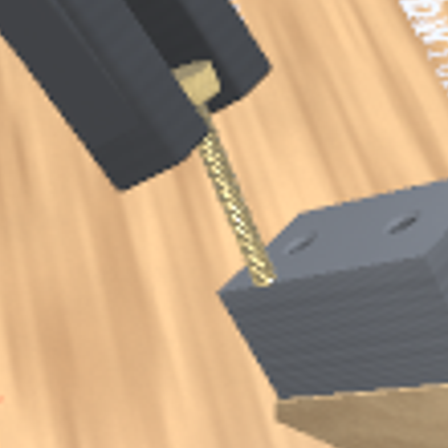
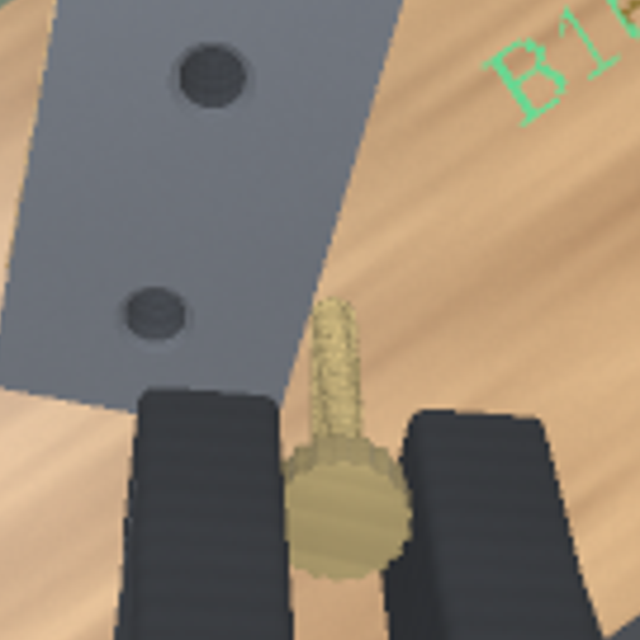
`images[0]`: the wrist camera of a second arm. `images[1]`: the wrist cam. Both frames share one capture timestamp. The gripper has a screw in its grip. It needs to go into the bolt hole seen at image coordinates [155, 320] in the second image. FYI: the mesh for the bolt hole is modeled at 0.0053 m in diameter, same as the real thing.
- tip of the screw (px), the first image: (265, 281)
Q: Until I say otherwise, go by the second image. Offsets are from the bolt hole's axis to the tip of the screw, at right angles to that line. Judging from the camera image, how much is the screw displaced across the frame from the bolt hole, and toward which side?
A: 15.1 mm toward the right
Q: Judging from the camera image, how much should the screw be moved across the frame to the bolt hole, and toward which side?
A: 15.1 mm toward the left
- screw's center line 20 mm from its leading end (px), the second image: (336, 428)
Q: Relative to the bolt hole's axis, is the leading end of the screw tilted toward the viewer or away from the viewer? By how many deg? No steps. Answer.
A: away, 7°
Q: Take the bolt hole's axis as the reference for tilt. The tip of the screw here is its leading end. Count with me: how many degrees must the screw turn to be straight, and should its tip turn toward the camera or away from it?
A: 7 degrees, toward the camera.
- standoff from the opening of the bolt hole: 1.3 mm
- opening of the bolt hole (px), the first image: (299, 243)
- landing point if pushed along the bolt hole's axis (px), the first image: (269, 288)
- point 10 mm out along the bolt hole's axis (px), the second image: (149, 384)
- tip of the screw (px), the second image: (332, 317)
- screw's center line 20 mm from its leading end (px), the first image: (216, 162)
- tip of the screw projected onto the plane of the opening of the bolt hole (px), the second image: (332, 309)
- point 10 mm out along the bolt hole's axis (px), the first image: (271, 190)
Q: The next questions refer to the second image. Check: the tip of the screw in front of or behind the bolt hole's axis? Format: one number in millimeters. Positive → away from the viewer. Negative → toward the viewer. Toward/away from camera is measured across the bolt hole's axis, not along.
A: -1.1
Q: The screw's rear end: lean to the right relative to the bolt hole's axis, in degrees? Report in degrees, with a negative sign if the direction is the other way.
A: -2
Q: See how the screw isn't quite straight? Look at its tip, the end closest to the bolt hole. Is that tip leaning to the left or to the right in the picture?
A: Right
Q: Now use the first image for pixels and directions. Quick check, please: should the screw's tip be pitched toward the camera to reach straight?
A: Yes
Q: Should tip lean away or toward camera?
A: toward
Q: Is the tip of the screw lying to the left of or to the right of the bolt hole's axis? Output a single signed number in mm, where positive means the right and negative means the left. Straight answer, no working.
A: -7.8
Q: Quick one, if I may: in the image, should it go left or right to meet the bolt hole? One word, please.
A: right
